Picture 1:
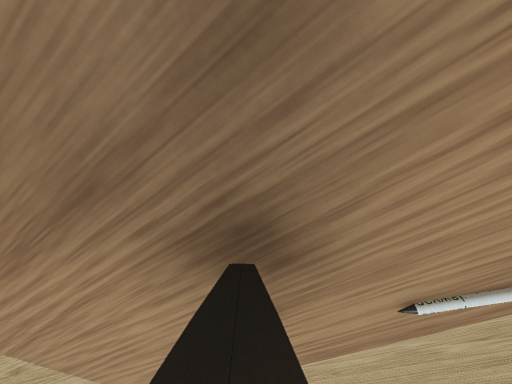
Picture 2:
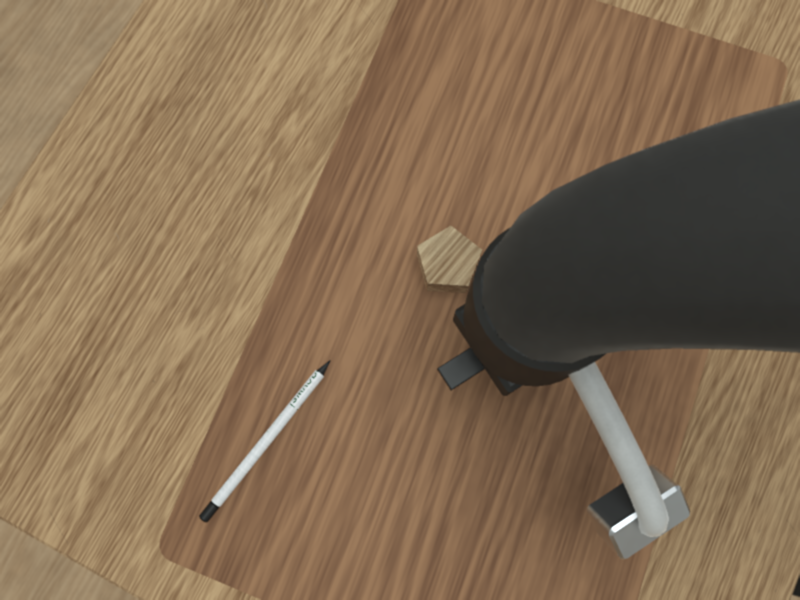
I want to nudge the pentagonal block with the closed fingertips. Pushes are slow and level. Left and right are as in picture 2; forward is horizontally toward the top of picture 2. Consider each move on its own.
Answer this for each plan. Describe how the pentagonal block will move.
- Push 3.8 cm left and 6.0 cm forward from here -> It slides along with almost no turn.
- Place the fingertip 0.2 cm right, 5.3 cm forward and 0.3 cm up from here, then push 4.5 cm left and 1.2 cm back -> It slides, and turns clockwise by about 45° (seen from above).
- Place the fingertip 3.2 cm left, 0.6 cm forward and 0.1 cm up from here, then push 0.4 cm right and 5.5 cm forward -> It slides, and turns counterclockwise by about 45° (seen from above).
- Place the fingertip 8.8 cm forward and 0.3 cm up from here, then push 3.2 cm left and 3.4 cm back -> It slides, and turns clockwise by about 35° (seen from above).
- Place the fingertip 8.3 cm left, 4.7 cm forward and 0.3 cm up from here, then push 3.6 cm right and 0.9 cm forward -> It slides along with almost no turn.
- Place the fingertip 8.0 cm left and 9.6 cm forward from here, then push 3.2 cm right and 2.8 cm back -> It slides along with almost no turn.
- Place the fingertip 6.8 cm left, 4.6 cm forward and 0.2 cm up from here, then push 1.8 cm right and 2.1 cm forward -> It slides, and turns clockwise by about 35° (seen from above).
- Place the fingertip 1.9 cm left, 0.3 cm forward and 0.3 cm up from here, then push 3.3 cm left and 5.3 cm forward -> It slides, and turns clockwise by about 35° (seen from above).
